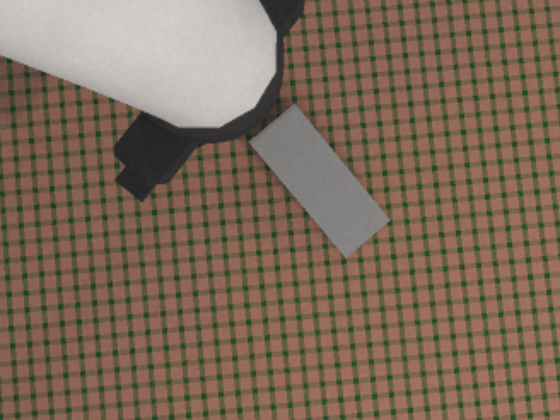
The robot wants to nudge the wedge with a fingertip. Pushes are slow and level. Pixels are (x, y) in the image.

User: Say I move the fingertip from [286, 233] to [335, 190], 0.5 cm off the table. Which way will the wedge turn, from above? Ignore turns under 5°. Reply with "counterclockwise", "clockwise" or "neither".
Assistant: counterclockwise
